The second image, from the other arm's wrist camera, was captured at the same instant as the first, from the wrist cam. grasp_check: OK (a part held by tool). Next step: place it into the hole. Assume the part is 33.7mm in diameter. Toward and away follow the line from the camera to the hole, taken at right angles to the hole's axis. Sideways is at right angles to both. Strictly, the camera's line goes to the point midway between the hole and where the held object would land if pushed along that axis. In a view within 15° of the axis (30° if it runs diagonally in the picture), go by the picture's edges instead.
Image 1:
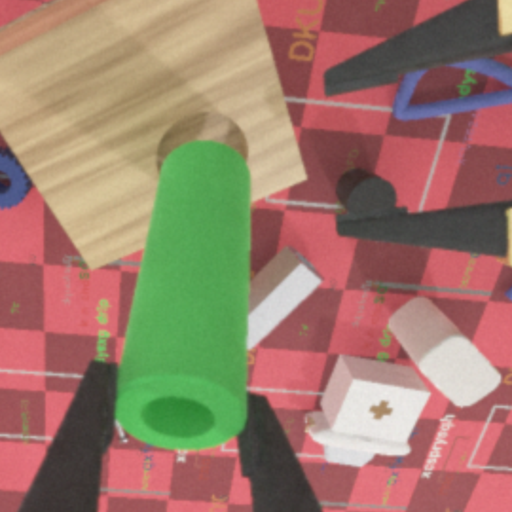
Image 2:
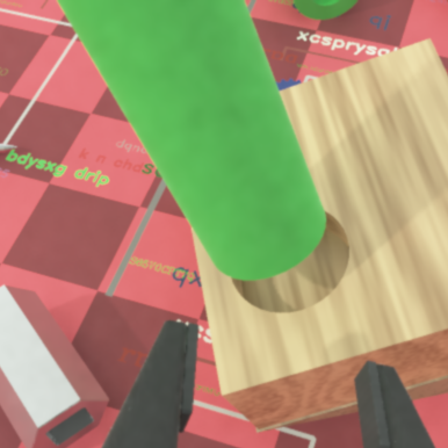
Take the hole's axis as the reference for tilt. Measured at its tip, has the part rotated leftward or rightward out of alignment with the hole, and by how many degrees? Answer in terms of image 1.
Rightward, 14°

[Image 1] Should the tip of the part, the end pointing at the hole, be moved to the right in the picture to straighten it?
No

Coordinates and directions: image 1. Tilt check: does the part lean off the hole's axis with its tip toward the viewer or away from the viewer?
toward

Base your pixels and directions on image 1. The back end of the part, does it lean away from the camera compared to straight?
Yes

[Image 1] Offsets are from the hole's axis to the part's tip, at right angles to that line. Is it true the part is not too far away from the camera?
No

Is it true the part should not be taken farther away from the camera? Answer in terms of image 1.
Yes

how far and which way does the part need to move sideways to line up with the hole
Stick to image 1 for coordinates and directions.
1.9 mm right

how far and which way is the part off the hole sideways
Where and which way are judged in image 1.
1.9 mm left
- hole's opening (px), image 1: [202, 158]
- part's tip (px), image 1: [205, 181]
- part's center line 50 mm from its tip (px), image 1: [194, 274]
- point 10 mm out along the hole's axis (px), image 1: [206, 169]
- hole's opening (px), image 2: [288, 256]
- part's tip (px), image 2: [266, 232]
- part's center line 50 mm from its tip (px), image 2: [192, 79]
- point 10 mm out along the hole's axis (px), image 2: [279, 239]
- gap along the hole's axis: 12.3 mm
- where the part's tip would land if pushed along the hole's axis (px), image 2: [277, 253]
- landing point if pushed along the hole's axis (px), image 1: [200, 166]
